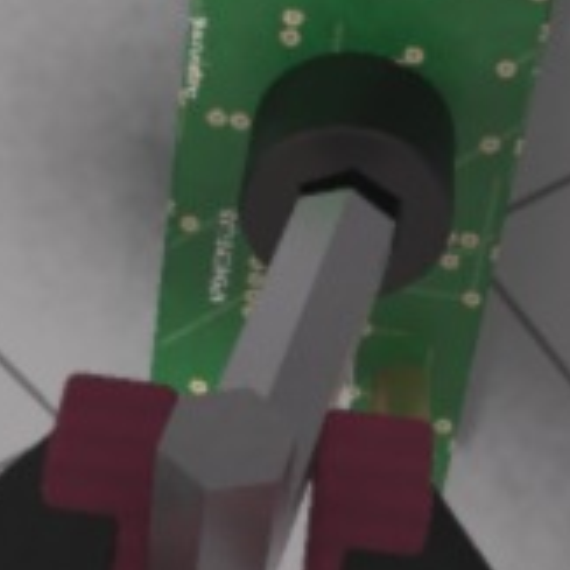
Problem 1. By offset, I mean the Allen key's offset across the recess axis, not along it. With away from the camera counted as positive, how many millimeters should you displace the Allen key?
4.1 mm
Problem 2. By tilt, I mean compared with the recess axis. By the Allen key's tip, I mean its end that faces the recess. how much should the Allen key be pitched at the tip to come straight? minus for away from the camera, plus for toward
-4°
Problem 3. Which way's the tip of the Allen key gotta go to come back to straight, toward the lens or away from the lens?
Away
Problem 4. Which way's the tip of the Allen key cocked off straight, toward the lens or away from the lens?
Toward
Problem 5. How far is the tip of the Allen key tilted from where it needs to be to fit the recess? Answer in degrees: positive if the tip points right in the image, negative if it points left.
+11°
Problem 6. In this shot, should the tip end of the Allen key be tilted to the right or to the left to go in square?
It should be tilted to the left.
